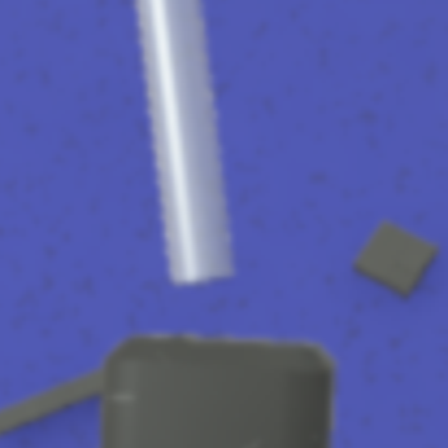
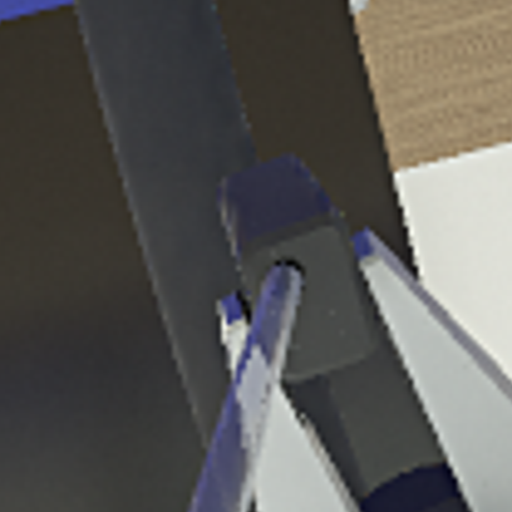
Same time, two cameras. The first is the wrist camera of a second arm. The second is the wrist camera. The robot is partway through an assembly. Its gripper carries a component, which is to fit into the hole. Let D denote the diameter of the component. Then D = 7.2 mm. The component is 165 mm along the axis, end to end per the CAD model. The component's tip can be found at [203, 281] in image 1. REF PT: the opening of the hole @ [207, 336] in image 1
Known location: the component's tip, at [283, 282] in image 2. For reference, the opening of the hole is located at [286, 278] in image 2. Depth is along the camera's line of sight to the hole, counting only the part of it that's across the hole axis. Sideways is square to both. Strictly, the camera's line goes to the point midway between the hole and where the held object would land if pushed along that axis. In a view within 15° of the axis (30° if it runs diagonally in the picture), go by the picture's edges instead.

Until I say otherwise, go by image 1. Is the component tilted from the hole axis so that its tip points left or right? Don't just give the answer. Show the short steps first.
Tip at [203, 281]
20 mm back along its center line: [181, 104]
If it were straight, that would be at [213, 101]
The difference has a component of 31.5 px left
At about 8.84 px/mm, that's 31.5 / 8.84 = 3.6 mm
Its rear end leans asin(3.6 / 20) = 10° that way, so its tip points right
Answer: Right
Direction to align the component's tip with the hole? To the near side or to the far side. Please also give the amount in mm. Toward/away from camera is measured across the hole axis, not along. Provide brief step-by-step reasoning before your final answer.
Image 1: tip at [203, 281], hole at [207, 336]
Image 2: tip at [283, 282], hole at [286, 278]
Let g be the gap along the axis, d the offset away from image 1's camera, and s the offset to the right in image 1
s ≈ -0.8 mm
In image 1 it looks 6.2 mm out along the axis: 1.0 g + 0.02 d = 6.2
In image 2 it looks 0.5 mm out along the axis: 0.27 g - 0.96 d - 0.01 s = 0.5
Solving: g = 6.2 mm, d = 1.2 mm
Answer: Near side, 1.2 mm
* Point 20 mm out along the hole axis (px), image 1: [217, 156]
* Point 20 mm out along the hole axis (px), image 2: [298, 304]
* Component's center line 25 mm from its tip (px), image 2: [272, 320]
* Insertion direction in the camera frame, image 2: [0.01, -0.44, 0.90]
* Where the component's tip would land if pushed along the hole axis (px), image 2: [280, 274]
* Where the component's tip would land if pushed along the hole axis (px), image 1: [200, 336]
